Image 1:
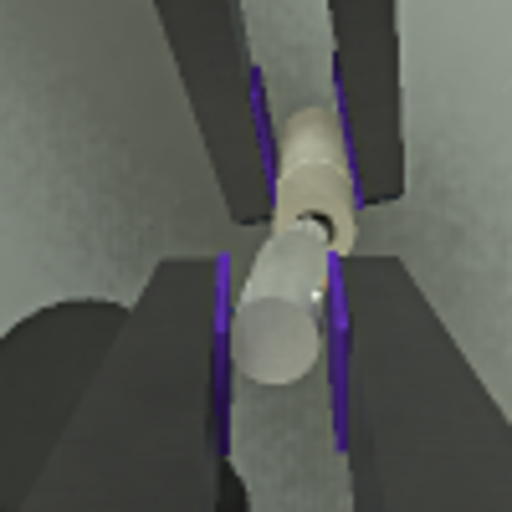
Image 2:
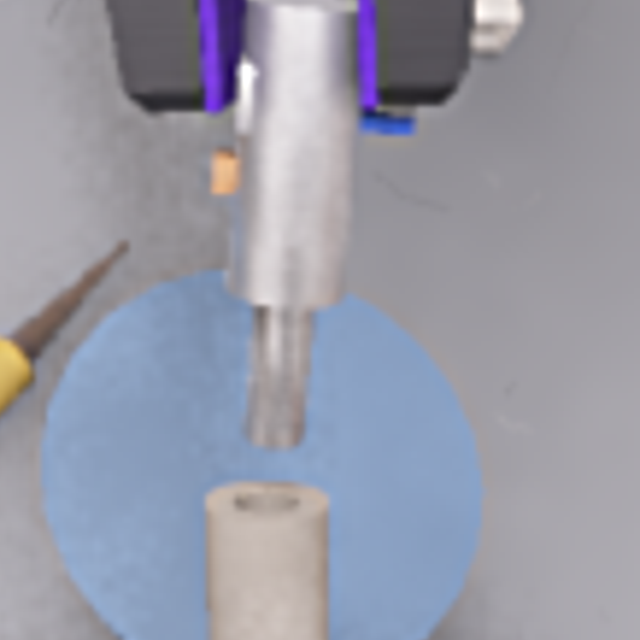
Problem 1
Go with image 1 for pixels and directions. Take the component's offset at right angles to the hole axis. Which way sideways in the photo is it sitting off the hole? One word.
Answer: left

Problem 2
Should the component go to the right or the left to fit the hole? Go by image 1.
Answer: It should go to the right.

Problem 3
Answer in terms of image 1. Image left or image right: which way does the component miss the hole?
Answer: Image left

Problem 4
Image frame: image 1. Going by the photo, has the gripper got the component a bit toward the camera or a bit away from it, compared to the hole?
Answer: A bit toward the camera, 1.6 mm.

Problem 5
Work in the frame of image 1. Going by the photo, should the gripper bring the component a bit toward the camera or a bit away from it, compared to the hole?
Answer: A bit away from the camera, 1.6 mm.

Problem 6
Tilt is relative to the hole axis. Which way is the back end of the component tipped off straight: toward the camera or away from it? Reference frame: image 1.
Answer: The back end is tipped toward the camera.

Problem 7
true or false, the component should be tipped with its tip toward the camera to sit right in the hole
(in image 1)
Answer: true

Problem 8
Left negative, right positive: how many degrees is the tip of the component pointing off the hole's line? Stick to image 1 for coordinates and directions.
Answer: 5°

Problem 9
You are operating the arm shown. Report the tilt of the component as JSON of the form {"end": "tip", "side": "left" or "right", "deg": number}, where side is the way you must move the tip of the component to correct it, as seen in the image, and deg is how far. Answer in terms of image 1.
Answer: {"end": "tip", "side": "left", "deg": 5}

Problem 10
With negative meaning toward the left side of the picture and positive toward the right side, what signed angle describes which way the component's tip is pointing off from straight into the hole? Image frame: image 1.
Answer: +5°
